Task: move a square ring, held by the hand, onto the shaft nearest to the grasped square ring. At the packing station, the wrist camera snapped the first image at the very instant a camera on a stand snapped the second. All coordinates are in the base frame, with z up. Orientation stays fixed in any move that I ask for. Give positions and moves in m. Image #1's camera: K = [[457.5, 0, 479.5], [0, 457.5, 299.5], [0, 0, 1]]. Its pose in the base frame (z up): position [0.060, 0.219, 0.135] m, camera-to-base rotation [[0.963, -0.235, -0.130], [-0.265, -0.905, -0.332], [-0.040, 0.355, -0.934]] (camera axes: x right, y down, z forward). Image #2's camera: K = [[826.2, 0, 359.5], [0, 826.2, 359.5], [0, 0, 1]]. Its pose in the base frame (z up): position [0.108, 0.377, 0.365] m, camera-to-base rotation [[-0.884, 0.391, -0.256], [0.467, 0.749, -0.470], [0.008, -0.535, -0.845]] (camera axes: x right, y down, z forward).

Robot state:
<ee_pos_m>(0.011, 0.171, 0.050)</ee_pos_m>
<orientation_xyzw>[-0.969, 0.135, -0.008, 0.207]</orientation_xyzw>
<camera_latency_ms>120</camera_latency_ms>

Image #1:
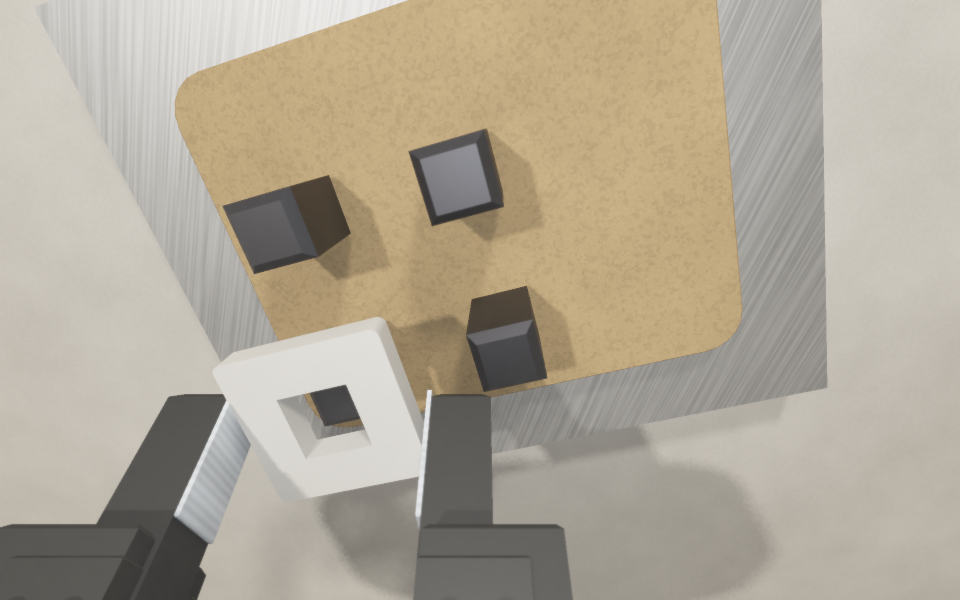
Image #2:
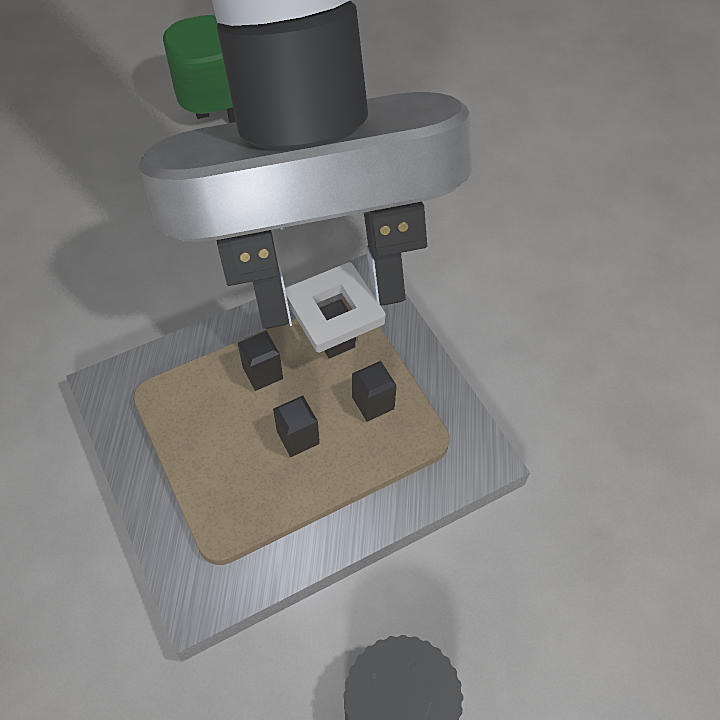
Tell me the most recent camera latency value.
120 ms
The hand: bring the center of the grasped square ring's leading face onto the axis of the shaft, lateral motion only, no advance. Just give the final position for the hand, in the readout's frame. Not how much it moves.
(0.011, 0.171, 0.050)
